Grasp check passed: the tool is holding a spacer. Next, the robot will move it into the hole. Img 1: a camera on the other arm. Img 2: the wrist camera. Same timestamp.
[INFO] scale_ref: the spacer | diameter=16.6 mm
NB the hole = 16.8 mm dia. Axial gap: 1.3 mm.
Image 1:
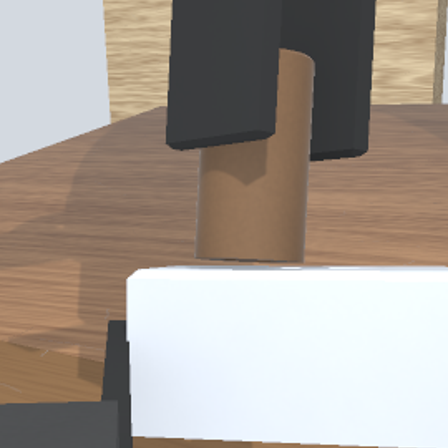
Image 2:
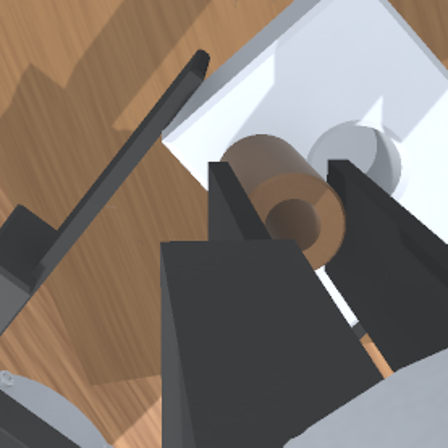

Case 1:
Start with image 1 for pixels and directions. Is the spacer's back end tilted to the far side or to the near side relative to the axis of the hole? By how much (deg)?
far side, 2°
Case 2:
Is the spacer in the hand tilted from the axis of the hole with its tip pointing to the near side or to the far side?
near side
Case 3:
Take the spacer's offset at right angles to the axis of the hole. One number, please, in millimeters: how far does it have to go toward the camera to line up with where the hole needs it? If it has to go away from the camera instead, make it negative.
-13.8 mm
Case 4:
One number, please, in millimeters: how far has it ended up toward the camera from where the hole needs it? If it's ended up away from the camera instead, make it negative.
+13.8 mm
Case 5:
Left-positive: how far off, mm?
11.6 mm
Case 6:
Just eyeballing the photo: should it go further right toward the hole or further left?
It should go further right.
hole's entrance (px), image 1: (323, 268)
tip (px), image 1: (248, 260)
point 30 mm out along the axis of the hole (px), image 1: (326, 83)
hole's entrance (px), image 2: (357, 171)
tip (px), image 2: (260, 177)
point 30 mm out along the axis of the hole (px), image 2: (400, 218)
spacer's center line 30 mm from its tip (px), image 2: (292, 226)
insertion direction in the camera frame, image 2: [0.06, -0.22, 0.97]
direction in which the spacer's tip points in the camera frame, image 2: [0.00, -0.22, 0.98]
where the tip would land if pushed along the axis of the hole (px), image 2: (259, 176)
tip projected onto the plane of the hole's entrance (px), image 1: (248, 269)
